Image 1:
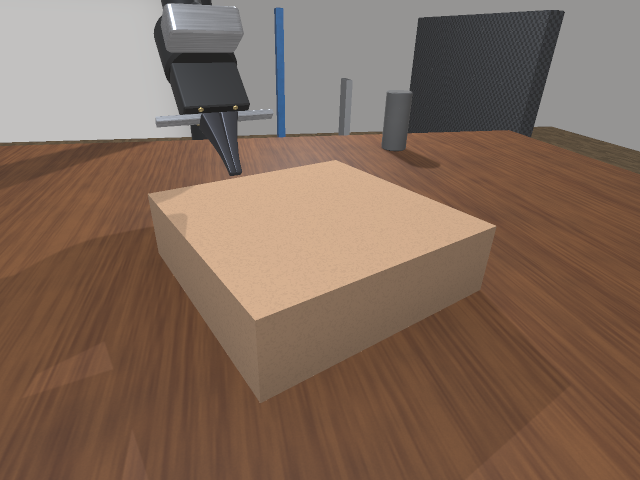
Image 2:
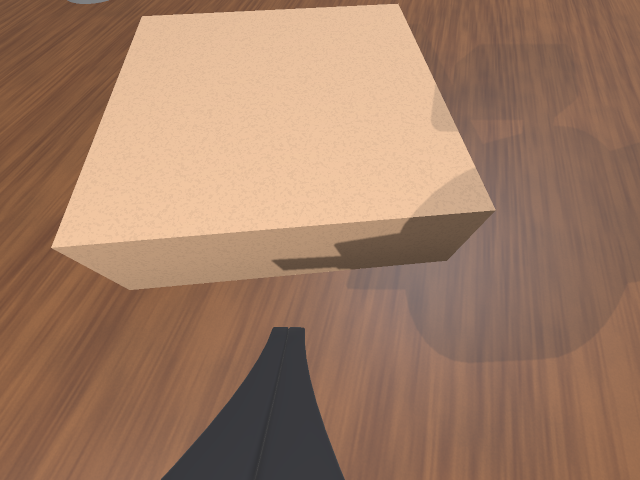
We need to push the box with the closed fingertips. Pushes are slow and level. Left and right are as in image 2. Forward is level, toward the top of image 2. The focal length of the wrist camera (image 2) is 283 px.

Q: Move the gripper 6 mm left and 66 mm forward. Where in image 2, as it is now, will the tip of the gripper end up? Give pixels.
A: [283, 190]

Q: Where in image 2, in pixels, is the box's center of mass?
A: [281, 128]

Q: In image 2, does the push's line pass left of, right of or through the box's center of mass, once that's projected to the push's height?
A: Through it

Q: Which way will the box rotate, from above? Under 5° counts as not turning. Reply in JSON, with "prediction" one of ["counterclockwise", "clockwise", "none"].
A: {"prediction": "none"}
